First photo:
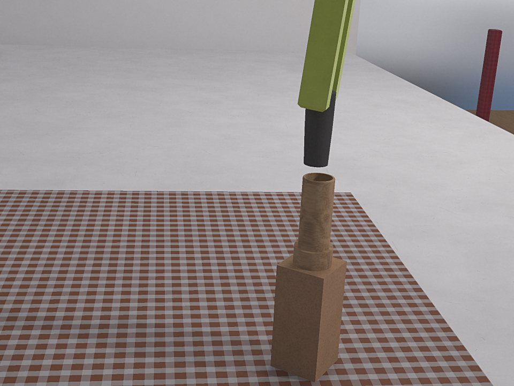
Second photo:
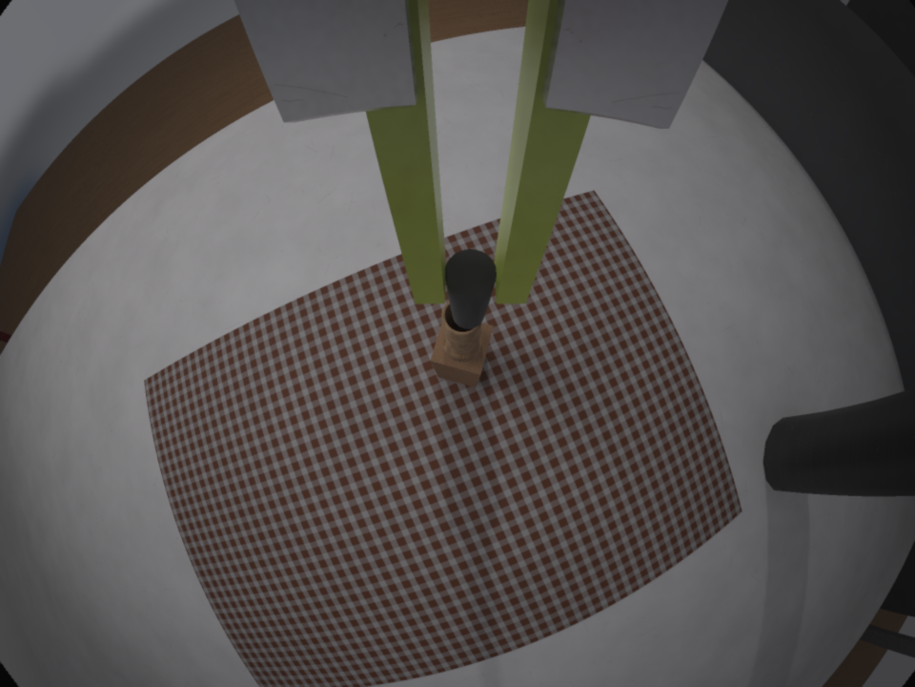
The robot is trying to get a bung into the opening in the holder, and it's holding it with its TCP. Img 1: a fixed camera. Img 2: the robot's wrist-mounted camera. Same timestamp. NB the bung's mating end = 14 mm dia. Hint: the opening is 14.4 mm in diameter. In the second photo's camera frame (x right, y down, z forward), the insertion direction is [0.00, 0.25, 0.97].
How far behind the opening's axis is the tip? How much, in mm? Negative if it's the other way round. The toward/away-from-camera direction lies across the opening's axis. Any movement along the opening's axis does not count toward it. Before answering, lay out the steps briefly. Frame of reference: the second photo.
The second photo: tip at [468, 313], opening at [462, 315]
The first photo: tip at [315, 163], opening at [319, 177]
Let g be the gap along the axis, d the offset away from the second photo's camera, and s the offset to the right in the second photo
s ≈ 2.4 mm
In the second photo it looks 0.6 mm out along the axis: 0.31 g + 0.95 d - 0.03 s = 0.6
In the first photo it looks 6.6 mm out along the axis: 0.96 g - 0.06 d - 0.29 s = 6.6
Solving: g = 7.5 mm, d = -1.7 mm
=> -1.7
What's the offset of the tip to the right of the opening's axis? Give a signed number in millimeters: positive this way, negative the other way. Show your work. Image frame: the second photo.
Tip at [468, 313], opening at [462, 315]
Gap along the axis ≈ 7.5 mm
Pushed straight in, it lands at [468, 319]
Its miss has a component of 5.9 px to the right
Scale that way ≈ 2.47 px/mm
Offset = 5.9 / 2.47 = 2.4 mm
=> 2.4
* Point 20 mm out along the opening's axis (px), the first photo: [322, 139]
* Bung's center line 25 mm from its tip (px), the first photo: [319, 115]
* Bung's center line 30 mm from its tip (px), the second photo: [470, 281]
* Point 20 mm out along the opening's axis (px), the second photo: [462, 297]
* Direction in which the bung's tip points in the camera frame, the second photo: [0.00, 0.25, 0.97]
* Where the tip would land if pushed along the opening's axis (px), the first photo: [314, 177]
